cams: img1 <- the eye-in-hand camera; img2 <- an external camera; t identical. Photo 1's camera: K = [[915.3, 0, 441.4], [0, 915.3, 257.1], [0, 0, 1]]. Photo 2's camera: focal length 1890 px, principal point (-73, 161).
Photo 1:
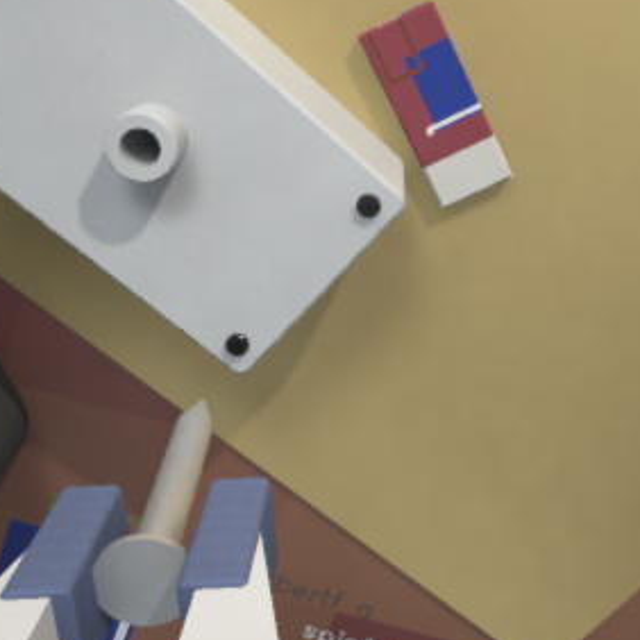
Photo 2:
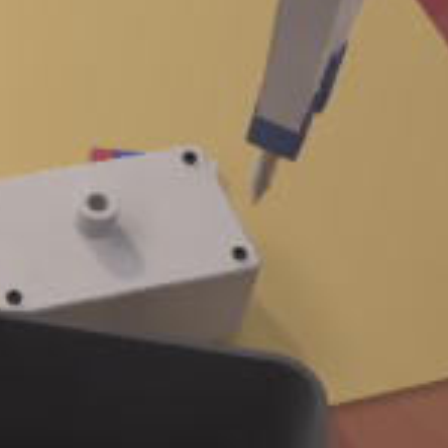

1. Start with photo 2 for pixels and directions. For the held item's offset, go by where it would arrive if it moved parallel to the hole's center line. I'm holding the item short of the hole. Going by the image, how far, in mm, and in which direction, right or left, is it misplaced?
41.2 mm, right

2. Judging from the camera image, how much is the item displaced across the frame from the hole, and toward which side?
41.2 mm toward the right

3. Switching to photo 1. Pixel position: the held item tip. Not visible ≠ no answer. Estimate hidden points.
(202, 401)

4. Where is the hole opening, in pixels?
(140, 148)

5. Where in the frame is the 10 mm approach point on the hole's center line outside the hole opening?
(123, 161)

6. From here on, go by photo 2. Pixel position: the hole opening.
(98, 202)

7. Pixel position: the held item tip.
(253, 205)

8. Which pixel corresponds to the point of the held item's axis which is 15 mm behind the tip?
(265, 166)

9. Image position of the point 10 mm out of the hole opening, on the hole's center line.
(103, 178)

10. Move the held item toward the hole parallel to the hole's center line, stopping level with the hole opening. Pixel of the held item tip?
(242, 240)

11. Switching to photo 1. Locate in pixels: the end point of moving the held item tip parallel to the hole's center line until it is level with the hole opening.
(218, 363)

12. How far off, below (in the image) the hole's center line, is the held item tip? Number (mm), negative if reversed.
+40.0

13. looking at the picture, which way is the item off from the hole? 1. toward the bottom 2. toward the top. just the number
1
